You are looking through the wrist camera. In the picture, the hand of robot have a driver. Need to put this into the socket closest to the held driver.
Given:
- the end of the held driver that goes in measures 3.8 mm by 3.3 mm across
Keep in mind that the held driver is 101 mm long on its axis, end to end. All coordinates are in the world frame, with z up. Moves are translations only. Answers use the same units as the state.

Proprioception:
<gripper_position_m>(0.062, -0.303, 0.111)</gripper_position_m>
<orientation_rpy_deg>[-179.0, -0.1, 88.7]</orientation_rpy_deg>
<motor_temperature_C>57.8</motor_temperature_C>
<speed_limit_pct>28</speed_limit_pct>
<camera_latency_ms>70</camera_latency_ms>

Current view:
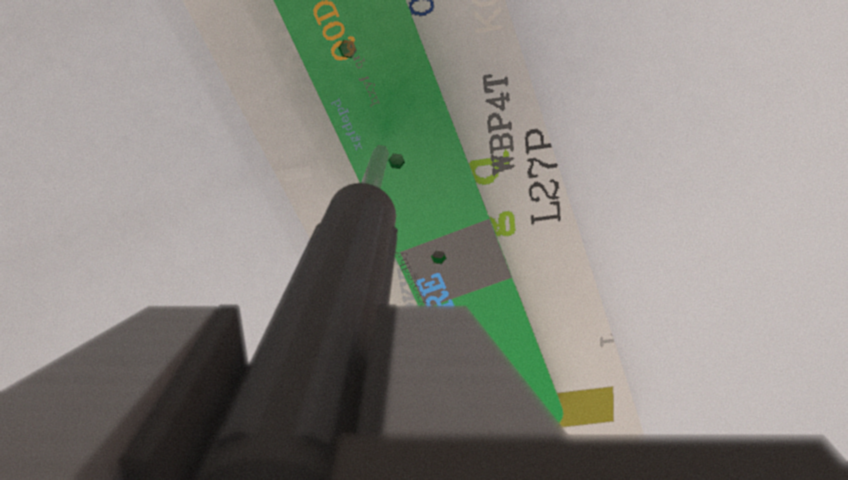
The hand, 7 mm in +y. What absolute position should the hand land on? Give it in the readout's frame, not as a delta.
(0.062, -0.296, 0.111)
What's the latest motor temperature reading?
57.8 C
